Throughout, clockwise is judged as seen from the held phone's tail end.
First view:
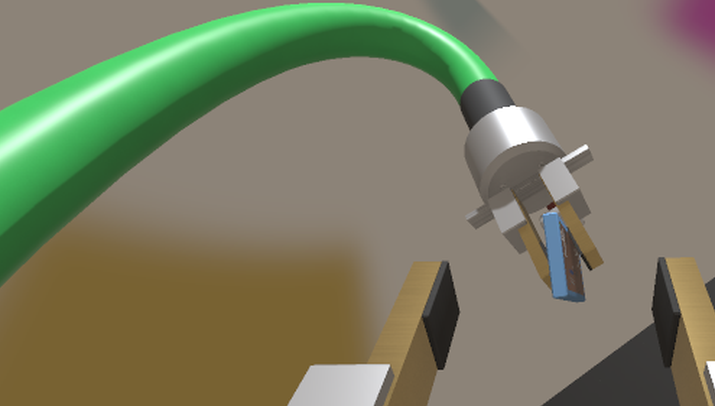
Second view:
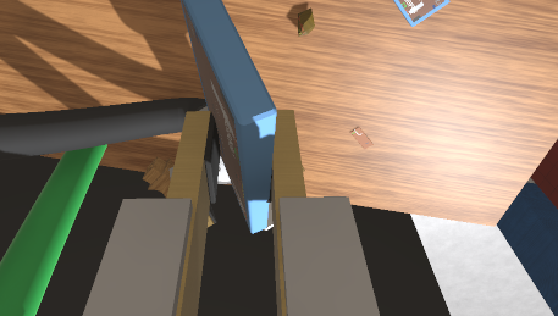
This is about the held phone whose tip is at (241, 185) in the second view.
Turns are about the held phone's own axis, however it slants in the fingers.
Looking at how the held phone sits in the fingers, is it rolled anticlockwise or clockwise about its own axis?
anticlockwise
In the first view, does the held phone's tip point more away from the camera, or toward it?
toward
